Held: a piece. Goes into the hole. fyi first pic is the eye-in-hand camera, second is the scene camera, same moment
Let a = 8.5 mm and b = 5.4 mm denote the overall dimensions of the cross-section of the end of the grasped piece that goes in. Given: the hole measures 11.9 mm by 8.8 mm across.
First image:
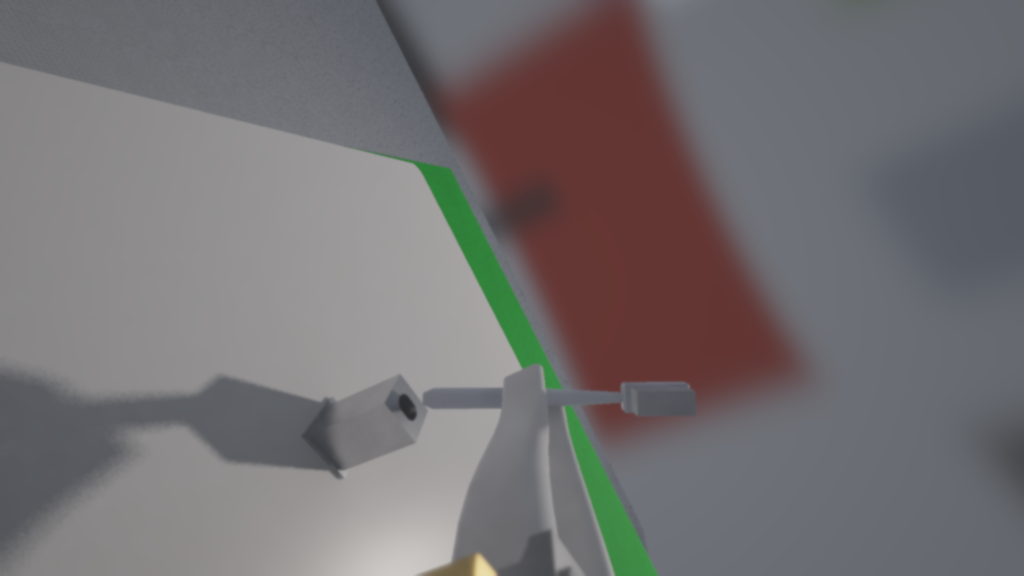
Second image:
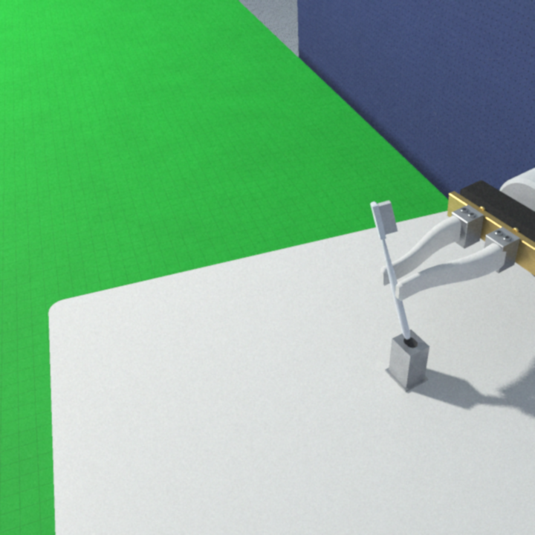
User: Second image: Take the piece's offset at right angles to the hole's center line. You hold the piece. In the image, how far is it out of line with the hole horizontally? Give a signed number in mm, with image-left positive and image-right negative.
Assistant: +2.7 mm
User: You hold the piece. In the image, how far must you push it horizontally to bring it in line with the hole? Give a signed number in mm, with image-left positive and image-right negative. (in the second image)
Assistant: -2.7 mm
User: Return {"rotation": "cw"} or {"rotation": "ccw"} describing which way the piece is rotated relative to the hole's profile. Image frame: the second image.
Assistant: {"rotation": "cw"}
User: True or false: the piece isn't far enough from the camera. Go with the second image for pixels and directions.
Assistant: True
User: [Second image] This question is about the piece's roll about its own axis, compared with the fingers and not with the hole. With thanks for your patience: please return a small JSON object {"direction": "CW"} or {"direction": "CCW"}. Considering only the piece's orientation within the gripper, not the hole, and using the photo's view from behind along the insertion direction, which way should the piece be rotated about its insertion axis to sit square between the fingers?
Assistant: {"direction": "CCW"}
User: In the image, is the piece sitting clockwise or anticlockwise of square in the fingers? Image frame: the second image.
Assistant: clockwise
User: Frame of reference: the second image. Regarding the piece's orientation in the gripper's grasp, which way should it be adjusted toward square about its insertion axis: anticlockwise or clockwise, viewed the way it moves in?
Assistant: Anticlockwise
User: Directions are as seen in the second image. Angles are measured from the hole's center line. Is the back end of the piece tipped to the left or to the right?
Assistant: left
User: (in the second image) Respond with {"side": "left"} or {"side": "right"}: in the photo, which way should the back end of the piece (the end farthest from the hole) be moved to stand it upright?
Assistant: {"side": "right"}
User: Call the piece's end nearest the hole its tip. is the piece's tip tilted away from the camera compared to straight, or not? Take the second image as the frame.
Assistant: no
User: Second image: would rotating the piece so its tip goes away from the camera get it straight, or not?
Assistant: yes
